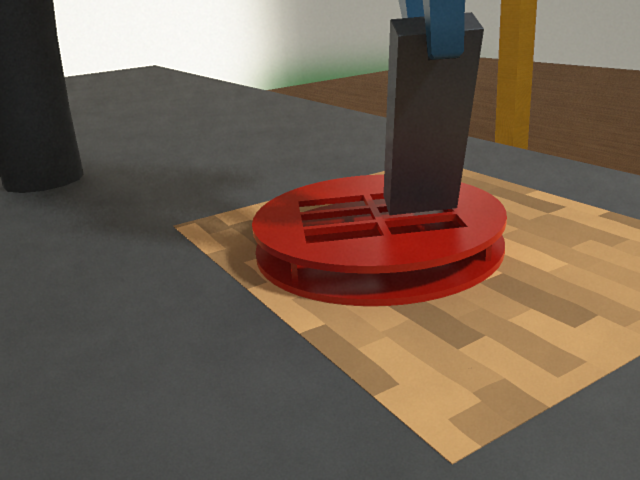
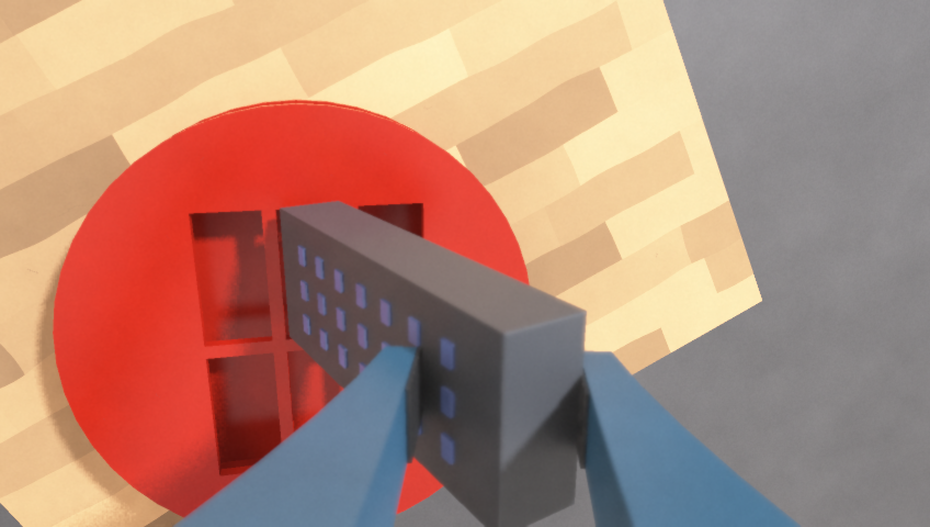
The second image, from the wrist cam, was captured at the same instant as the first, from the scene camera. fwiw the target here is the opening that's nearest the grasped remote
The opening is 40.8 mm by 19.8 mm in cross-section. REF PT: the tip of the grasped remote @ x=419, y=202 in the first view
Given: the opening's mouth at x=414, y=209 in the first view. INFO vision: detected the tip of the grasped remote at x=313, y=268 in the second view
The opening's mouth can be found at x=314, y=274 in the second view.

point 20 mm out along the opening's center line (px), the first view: x=414, y=175
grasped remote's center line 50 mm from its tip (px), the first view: x=426, y=127
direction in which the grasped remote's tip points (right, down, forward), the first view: [0.03, 0.72, 0.69]
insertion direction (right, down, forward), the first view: [0.07, 0.92, 0.39]
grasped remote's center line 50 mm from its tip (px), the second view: x=392, y=323
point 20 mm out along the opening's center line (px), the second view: x=316, y=296
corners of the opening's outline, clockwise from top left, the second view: x=275, y=209, x=344, y=206, x=350, y=334, x=285, y=339
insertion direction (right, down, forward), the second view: [-0.23, -0.28, 0.93]
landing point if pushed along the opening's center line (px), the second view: x=313, y=264
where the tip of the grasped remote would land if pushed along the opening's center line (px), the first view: x=419, y=208
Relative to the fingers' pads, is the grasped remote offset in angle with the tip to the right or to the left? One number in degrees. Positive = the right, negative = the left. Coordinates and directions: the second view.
-37
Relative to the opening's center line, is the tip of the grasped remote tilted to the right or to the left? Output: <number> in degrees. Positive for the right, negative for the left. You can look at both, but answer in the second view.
-20
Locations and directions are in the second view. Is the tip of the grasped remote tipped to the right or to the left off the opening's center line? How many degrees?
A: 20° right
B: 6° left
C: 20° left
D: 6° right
C
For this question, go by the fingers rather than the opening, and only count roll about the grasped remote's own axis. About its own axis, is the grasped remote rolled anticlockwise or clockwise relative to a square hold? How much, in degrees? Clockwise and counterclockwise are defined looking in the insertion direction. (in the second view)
0°
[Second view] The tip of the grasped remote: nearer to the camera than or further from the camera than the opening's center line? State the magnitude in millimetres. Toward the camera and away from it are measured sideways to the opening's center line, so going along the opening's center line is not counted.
nearer, 3.0 mm
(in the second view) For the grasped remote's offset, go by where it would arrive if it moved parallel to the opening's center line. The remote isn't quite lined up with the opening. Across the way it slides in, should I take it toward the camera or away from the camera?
away
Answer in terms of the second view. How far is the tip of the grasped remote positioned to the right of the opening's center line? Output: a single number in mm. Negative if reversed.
-0.2
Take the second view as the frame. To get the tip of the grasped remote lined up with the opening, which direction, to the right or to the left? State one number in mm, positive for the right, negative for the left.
0.2
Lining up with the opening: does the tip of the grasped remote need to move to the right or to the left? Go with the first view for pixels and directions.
left
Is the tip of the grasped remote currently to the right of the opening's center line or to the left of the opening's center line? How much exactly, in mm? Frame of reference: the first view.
right, 2.9 mm
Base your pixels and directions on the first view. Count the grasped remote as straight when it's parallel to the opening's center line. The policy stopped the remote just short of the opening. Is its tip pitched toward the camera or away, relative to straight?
Its tip is pitched away from the camera.
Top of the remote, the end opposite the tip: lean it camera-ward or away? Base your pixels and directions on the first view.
Away
